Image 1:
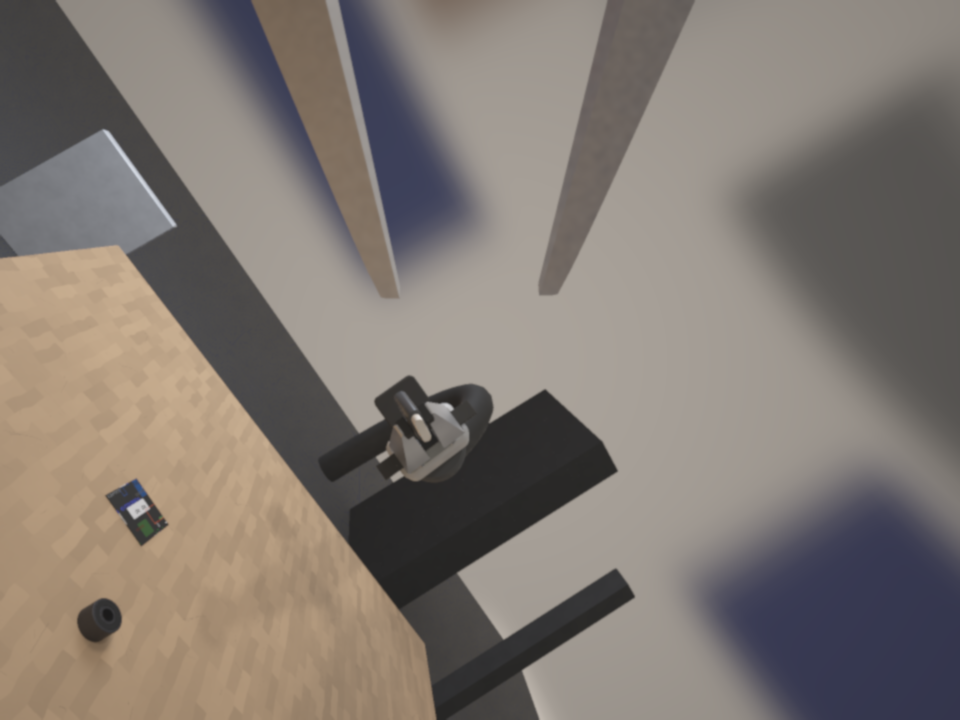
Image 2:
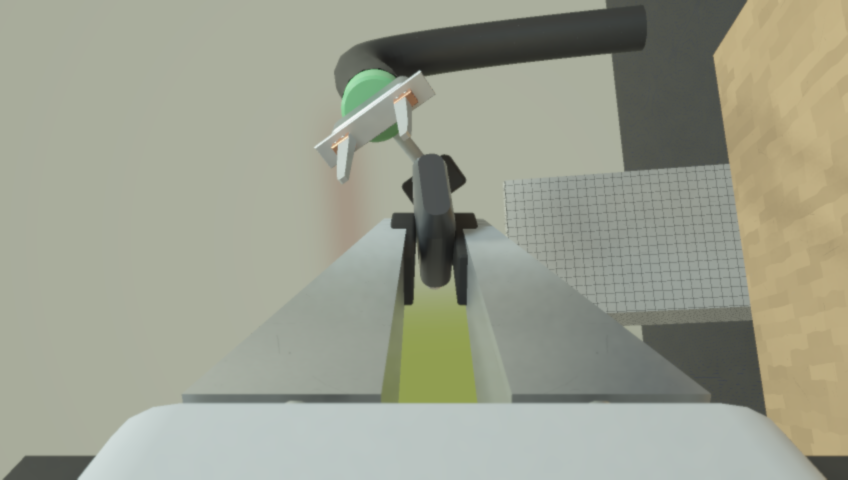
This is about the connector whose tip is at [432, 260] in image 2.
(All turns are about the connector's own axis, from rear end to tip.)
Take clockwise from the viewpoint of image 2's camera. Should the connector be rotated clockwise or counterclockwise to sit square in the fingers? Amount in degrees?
6 degrees clockwise
